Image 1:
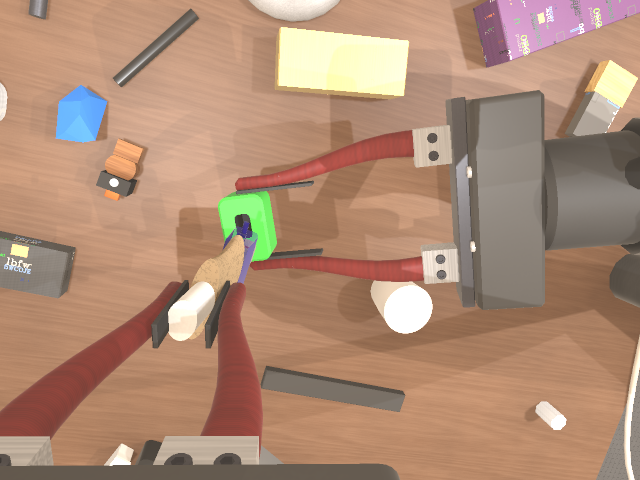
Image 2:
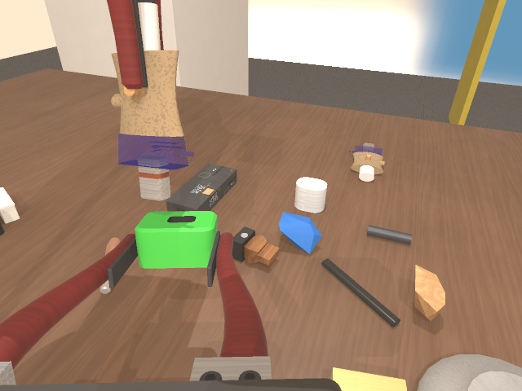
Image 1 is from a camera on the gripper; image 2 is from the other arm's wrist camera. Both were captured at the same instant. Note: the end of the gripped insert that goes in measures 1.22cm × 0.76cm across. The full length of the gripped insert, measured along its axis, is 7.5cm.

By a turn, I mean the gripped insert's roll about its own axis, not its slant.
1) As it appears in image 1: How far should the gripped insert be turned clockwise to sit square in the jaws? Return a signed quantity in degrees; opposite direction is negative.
-17
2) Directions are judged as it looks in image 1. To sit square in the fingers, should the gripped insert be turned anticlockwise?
yes
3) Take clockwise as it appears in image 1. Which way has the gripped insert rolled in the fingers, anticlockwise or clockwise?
clockwise
